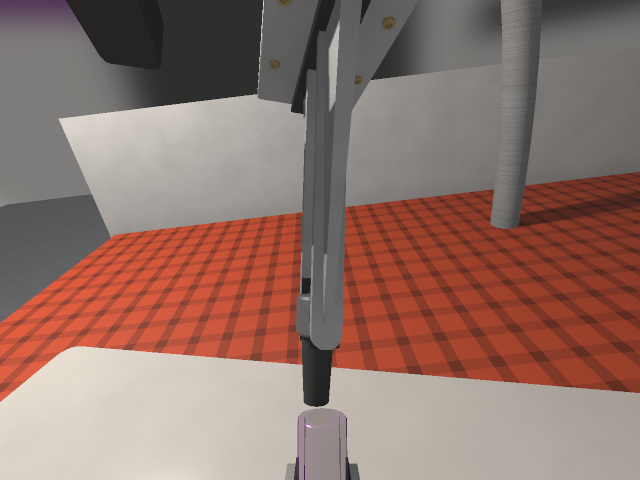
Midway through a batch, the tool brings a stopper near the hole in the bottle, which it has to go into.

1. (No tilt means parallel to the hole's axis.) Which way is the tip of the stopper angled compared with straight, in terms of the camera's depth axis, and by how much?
Away from the camera, 5°

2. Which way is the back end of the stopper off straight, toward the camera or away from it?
Toward the camera, by 5°.

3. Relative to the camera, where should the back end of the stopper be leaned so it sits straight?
Away from the camera

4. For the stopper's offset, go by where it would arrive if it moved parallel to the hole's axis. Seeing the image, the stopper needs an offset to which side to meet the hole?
The right

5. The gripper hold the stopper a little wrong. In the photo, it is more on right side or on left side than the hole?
Left side

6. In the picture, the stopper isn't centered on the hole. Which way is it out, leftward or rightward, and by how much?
Leftward, 2 mm

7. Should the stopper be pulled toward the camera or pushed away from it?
pulled

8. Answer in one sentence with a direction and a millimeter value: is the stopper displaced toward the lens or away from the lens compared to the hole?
It is displaced 10 mm away from the lens.
